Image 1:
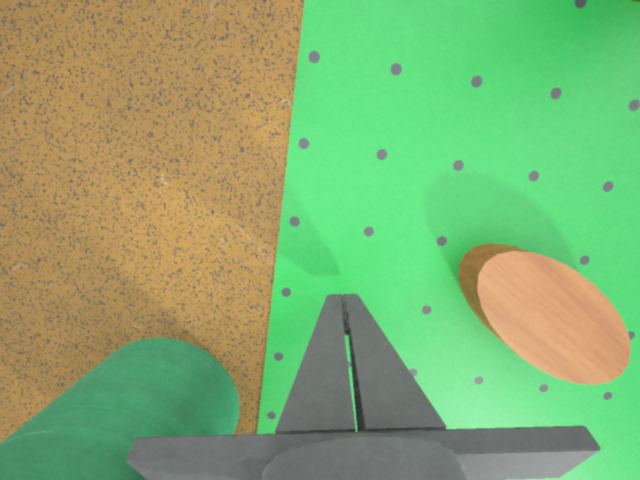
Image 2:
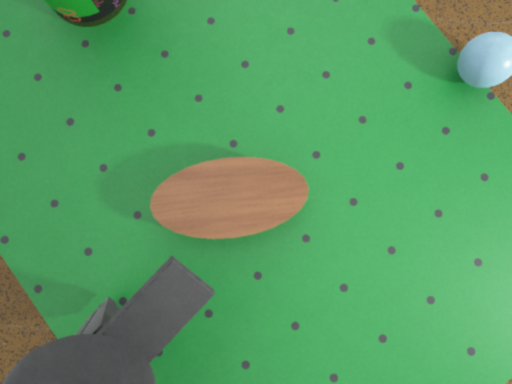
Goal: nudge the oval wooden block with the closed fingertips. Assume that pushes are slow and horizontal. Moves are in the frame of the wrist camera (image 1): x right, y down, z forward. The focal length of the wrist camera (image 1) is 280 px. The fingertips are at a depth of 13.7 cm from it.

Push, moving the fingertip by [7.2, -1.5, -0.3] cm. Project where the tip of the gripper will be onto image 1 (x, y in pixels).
[493, 265]

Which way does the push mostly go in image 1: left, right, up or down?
right

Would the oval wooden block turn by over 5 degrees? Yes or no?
Yes

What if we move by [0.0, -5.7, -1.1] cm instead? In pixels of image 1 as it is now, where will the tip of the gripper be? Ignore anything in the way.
[344, 175]
